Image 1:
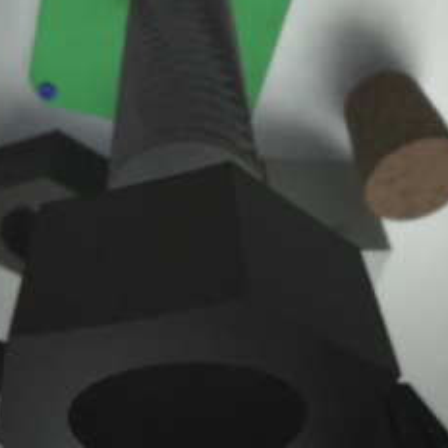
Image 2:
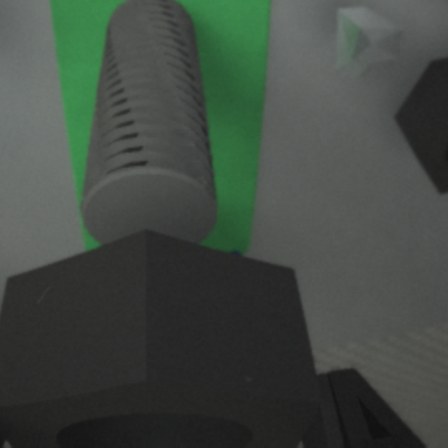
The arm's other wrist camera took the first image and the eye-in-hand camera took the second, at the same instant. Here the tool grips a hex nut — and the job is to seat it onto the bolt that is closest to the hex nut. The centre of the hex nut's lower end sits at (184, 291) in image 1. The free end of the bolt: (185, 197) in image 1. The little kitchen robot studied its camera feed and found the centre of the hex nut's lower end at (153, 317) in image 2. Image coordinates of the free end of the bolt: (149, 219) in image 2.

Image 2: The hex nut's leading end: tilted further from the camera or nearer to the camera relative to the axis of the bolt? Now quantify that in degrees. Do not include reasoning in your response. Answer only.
3° nearer
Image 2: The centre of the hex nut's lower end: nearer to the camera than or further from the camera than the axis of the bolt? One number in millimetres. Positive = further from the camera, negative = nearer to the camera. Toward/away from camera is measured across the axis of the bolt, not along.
1
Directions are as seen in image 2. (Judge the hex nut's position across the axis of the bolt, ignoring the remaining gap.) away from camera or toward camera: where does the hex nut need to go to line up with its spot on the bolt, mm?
toward camera, 1 mm
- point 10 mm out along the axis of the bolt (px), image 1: (186, 245)
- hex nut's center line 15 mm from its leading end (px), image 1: (186, 386)
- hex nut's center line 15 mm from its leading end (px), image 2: (154, 408)
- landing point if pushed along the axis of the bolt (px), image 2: (153, 224)
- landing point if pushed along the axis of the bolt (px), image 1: (182, 191)
